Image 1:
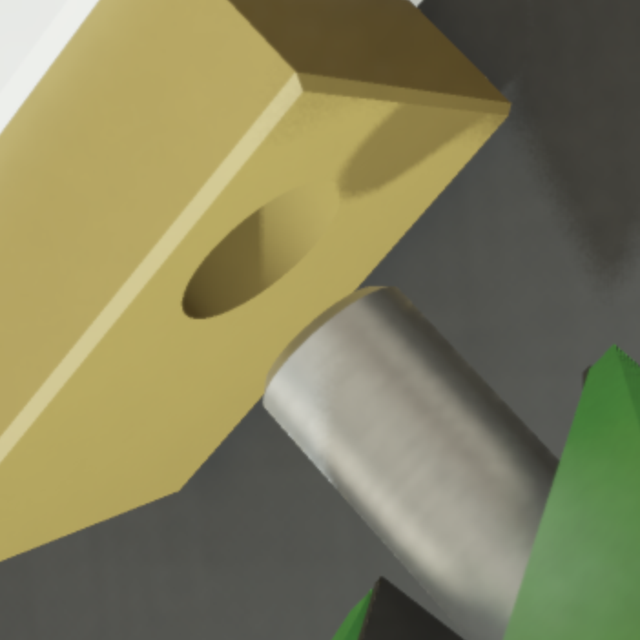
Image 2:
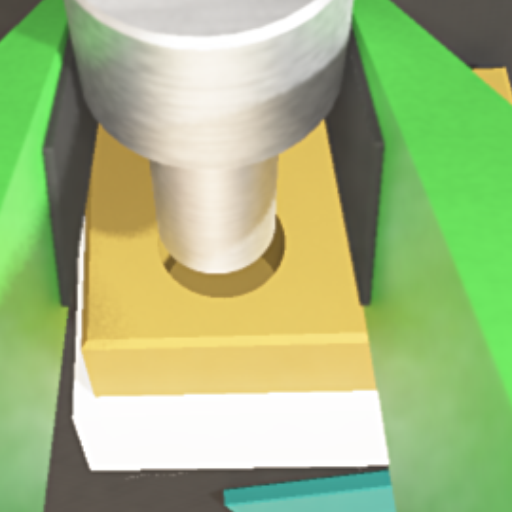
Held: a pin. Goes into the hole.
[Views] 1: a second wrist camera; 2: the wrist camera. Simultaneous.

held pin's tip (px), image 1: [324, 337]
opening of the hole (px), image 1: [264, 250]
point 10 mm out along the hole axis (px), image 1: [340, 335]
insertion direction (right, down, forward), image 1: [-0.68, -0.70, 0.20]
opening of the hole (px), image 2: [221, 240]
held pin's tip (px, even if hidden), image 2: [216, 225]
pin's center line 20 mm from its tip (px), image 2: [212, 129]
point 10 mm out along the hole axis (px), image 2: [220, 200]
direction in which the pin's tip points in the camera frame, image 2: [0.10, 0.58, 0.81]
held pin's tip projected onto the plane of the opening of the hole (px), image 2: [216, 266]
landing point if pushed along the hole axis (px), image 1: [243, 247]
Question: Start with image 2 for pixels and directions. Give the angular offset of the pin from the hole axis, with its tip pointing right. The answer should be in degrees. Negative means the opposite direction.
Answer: +0.4
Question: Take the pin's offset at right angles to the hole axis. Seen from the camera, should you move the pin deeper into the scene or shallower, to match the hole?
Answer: Deeper
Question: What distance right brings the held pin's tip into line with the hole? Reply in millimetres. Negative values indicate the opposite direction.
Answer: +1
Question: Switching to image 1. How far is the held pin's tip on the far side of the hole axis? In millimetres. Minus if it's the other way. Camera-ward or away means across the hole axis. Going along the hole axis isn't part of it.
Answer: -4
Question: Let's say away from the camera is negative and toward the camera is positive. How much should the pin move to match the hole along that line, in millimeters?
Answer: -4 mm
